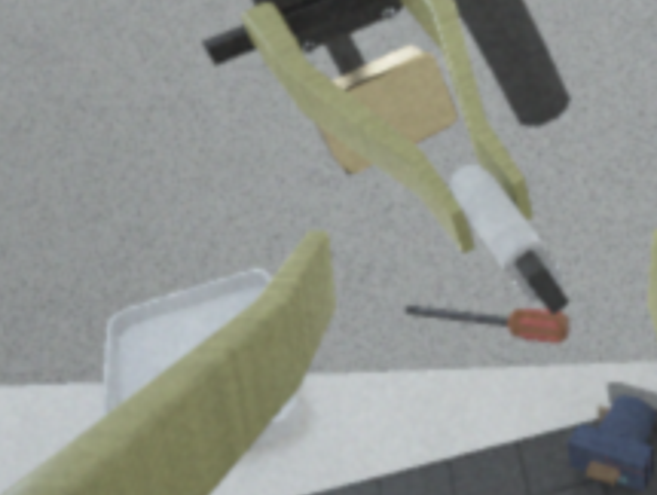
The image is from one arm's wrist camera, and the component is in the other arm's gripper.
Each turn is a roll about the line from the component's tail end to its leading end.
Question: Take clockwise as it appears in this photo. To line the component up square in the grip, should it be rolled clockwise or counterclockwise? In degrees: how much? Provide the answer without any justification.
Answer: Clockwise, 13.3°
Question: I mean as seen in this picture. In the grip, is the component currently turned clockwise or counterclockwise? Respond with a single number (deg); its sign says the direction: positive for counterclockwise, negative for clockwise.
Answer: 13.3
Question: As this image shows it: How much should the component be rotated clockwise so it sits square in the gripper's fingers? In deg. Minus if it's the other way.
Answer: 13.3
